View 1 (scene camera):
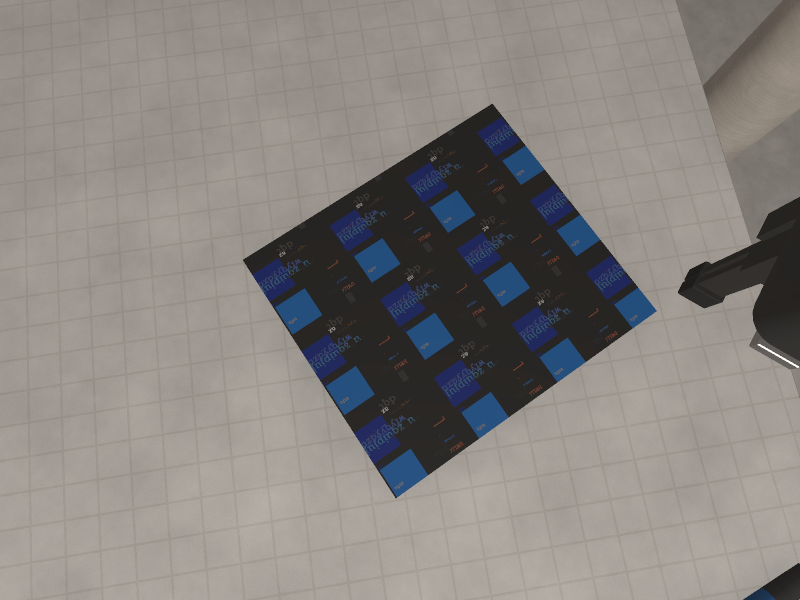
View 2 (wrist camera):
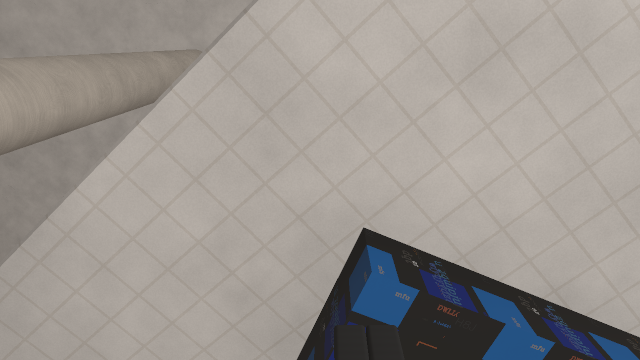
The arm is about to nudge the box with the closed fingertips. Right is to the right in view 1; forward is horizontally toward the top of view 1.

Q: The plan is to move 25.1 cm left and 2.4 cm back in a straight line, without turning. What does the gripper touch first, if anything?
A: Nothing
